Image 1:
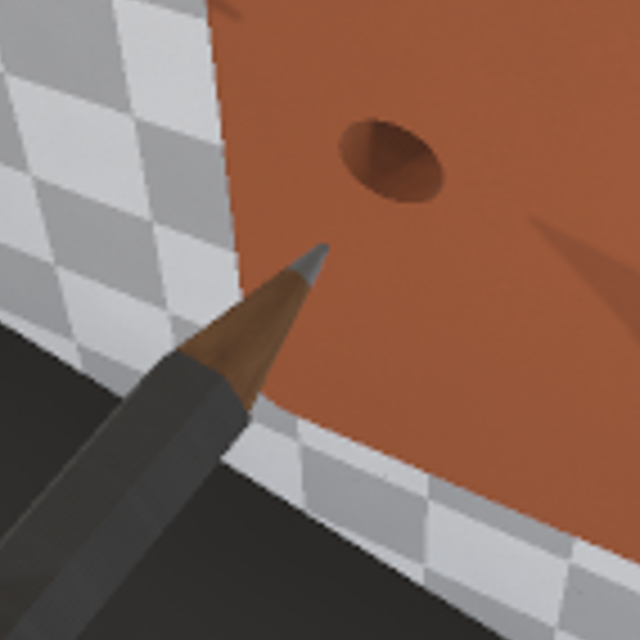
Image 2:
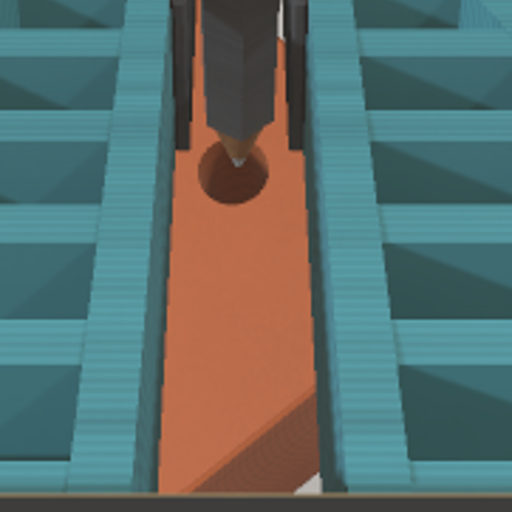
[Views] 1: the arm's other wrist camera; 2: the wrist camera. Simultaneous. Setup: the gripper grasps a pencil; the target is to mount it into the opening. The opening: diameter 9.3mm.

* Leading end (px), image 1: [324, 246]
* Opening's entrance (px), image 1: [390, 162]
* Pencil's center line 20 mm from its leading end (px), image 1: [169, 431]
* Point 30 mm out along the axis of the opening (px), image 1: [209, 433]
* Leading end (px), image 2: [238, 163]
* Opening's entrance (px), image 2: [233, 170]
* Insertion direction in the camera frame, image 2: [0.08, 0.52, 0.85]
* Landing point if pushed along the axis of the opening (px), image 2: [247, 202]
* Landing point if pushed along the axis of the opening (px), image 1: [404, 127]
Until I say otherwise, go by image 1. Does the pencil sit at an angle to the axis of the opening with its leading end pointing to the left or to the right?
Right
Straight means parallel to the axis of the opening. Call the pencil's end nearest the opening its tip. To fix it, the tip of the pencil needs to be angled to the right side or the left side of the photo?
It needs to be angled to the left side.
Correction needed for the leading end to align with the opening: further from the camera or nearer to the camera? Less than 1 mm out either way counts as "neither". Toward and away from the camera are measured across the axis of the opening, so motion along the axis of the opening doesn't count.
Further
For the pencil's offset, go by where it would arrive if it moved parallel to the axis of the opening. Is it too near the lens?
Yes
